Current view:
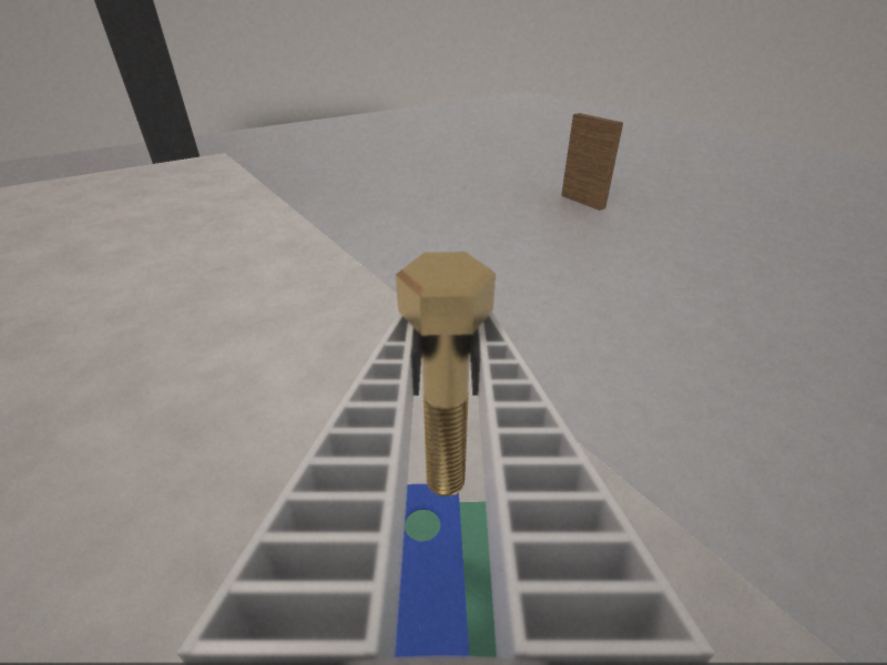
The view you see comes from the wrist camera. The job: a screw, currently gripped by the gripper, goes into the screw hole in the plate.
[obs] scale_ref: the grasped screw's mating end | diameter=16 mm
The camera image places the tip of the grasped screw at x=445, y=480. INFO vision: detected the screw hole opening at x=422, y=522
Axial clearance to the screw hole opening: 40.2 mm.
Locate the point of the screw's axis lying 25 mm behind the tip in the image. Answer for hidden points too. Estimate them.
x=445, y=439

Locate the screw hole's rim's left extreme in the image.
x=404, y=523

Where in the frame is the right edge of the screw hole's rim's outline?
x=440, y=522

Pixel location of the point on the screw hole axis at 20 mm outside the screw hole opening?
x=421, y=496

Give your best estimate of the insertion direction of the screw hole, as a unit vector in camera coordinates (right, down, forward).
[0.00, 0.81, 0.58]

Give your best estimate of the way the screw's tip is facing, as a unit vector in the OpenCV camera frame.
[0.00, 0.81, 0.58]

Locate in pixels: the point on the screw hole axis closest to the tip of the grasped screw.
x=419, y=467

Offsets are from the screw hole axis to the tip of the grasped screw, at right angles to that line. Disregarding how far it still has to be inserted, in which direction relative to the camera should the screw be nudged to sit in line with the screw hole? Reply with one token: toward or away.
away

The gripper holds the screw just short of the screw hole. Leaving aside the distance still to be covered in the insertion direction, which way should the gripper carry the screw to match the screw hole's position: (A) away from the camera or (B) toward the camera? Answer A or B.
A
